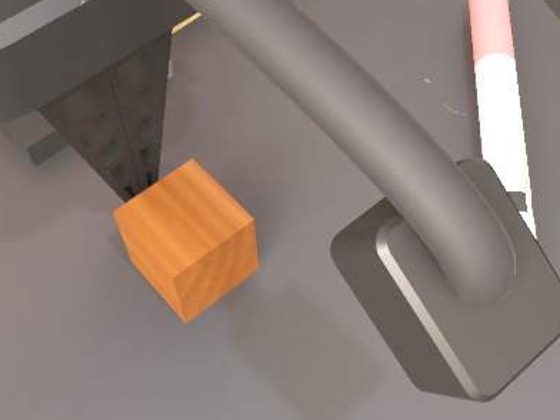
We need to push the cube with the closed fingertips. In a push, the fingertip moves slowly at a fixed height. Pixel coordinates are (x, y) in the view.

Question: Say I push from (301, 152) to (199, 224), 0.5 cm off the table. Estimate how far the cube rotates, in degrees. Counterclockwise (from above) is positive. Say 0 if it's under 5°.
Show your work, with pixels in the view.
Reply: In the view, it goes mostly left.
The center of mass is at (189, 241). Projected to the push's height, it's at (193, 258).
The push's line passes above the center of mass.
Pushing left, above the center of mass, turns it counterclockwise.
Answer: 17
